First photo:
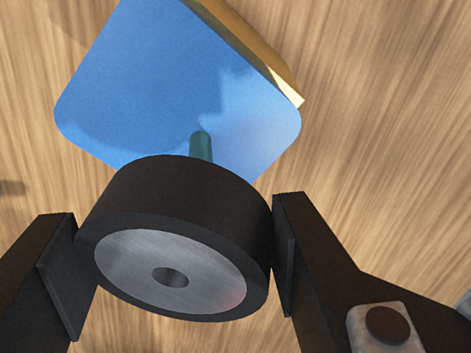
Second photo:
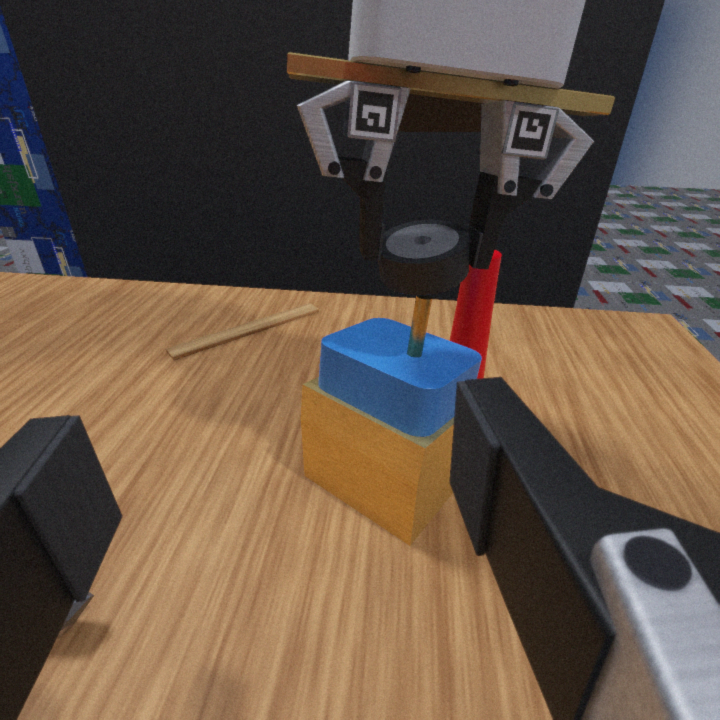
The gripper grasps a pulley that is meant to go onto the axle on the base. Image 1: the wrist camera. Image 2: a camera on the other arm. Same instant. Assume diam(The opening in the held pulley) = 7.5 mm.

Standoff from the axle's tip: 11.6 mm
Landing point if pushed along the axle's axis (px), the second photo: (419, 297)
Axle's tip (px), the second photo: (424, 296)
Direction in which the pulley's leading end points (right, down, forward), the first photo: [0.17, -0.67, 0.72]
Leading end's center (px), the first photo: (190, 217)
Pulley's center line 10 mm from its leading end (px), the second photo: (422, 251)
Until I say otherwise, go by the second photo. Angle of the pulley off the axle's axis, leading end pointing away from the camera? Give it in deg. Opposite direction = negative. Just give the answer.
16.9
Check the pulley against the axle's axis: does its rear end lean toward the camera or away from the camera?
Toward
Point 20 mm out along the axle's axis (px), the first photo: (200, 235)
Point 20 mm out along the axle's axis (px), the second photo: (431, 252)
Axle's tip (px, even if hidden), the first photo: (200, 184)
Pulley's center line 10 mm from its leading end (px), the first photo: (177, 255)
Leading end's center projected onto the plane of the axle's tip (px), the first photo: (191, 190)
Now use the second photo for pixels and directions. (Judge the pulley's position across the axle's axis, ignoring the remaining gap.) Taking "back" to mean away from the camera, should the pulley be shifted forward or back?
back
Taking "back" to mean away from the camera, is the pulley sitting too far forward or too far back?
too far forward
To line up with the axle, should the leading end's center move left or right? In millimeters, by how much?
Right, 1.9 mm
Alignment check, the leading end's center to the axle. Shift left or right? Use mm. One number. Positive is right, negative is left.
1.9
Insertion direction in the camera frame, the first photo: [-0.10, -0.49, 0.87]
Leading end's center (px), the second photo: (424, 272)
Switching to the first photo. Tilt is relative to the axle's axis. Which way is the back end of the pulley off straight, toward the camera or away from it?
Away from the camera, by 15.0°.
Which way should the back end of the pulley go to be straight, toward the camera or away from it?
Toward the camera, by 15.0°.
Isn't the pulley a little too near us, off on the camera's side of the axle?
No
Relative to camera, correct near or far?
Near
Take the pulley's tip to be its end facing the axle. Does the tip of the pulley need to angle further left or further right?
Further left
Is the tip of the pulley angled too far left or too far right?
Too far right
